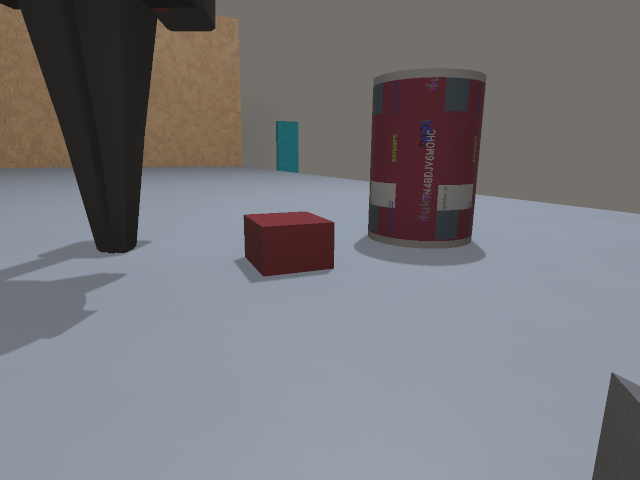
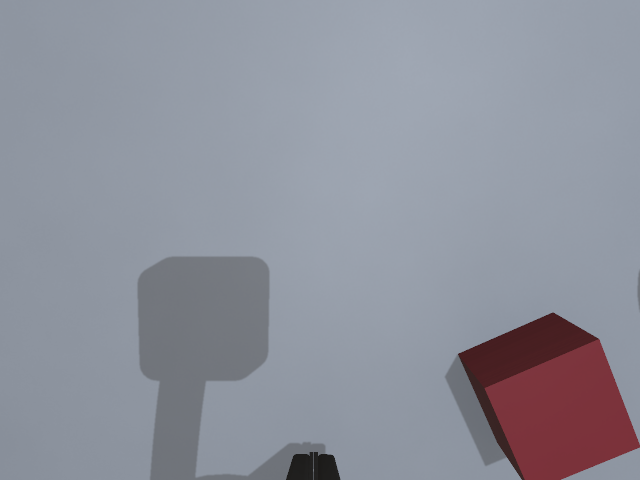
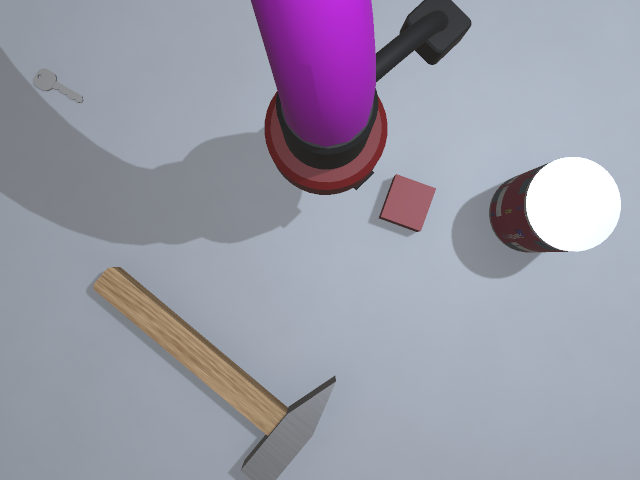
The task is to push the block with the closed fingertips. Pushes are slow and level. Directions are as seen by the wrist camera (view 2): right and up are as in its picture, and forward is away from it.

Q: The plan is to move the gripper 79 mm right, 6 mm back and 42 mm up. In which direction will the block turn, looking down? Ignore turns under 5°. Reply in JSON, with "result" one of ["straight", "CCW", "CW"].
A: {"result": "CW"}

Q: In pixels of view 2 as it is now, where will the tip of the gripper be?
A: (539, 354)

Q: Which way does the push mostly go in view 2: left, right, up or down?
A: right

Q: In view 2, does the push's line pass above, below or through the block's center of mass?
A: Above it
